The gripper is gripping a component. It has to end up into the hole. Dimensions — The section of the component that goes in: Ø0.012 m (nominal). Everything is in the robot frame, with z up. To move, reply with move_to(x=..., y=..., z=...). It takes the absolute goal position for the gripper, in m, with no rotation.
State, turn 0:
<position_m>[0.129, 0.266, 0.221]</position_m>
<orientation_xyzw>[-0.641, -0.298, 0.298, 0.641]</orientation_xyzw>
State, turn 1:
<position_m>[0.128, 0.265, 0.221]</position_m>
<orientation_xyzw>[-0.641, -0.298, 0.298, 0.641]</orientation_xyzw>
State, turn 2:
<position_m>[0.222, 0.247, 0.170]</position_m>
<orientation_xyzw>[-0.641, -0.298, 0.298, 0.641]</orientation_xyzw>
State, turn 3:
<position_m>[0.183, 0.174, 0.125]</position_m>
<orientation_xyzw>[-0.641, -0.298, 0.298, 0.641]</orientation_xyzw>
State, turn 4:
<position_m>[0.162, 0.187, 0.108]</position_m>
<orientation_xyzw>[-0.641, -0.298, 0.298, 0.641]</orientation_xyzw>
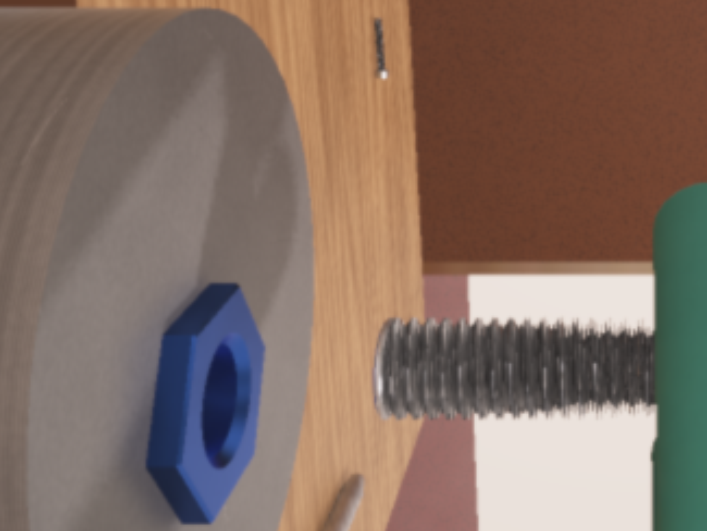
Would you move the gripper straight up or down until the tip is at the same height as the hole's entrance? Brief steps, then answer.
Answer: Now at [0.162, 0.187, 0.108]
Move by [0.000, 0.000, -0.018]
x: 0.162 + 0.000 = 0.162
y: 0.187 + 0.000 = 0.187
z: 0.108 - 0.018 = 0.090
Final answer: move_to(x=0.162, y=0.187, z=0.090)

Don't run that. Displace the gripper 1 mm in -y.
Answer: move_to(x=0.162, y=0.186, z=0.108)

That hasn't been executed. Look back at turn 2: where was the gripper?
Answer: [0.222, 0.247, 0.170]
